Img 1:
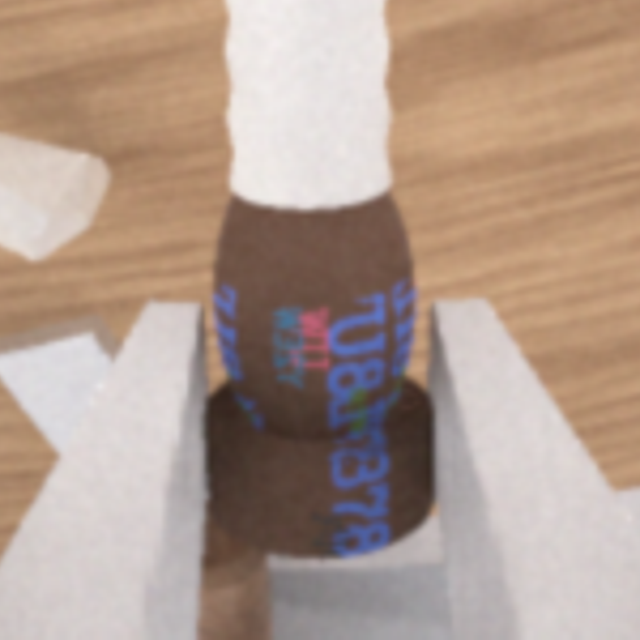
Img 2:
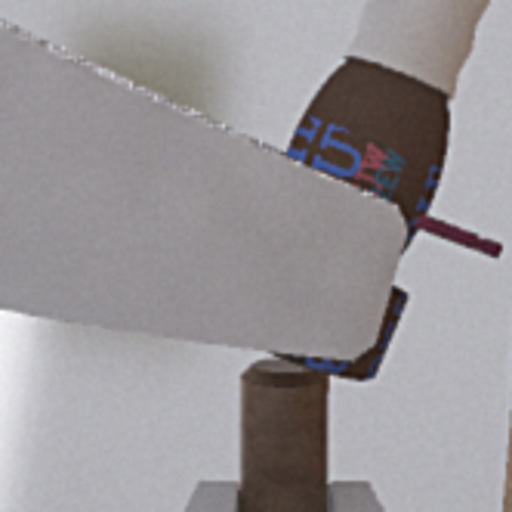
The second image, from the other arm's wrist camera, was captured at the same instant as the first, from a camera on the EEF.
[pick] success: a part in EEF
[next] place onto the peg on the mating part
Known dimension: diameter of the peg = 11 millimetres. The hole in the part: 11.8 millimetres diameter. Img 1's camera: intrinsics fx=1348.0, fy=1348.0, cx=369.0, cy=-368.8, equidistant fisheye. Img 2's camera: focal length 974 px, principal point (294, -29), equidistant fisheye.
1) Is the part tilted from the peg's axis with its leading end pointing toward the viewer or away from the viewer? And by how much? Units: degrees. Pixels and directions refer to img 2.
toward, 1.0°

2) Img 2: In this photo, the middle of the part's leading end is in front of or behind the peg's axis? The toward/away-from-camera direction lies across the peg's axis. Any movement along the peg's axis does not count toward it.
in front

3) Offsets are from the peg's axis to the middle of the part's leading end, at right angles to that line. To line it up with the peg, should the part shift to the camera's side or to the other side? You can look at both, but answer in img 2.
the other side

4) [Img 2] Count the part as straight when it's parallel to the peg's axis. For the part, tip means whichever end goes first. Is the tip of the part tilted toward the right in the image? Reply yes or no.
no

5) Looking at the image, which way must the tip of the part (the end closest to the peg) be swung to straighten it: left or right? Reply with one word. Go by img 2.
right
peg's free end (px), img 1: (208, 535)
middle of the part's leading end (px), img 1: (321, 501)
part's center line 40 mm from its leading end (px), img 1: (308, 95)
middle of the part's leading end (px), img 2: (290, 344)
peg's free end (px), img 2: (284, 364)
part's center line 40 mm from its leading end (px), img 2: (422, 15)
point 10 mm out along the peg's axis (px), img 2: (285, 286)
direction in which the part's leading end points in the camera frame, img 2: [-0.38, 0.91, -0.17]
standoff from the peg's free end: 4.9 mm
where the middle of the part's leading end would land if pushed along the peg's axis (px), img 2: (290, 385)
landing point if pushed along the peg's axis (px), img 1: (321, 530)

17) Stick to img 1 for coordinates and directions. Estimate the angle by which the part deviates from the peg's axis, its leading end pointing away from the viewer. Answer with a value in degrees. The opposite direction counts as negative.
-21.7

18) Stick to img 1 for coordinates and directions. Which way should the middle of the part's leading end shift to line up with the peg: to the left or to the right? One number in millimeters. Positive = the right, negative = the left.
-10.5

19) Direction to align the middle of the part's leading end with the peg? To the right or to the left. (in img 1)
left
